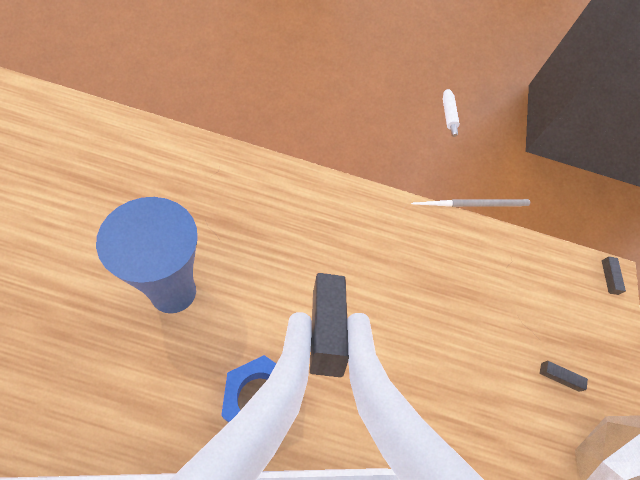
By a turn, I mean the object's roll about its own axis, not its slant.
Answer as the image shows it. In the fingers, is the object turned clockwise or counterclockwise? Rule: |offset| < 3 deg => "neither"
Clockwise
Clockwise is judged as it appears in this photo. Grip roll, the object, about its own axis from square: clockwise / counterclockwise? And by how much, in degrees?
Clockwise, 9.7 deg
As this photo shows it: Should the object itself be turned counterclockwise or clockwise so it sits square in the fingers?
Counterclockwise
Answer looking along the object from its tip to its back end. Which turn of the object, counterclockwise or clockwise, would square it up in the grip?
Clockwise
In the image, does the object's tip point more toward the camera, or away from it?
Away
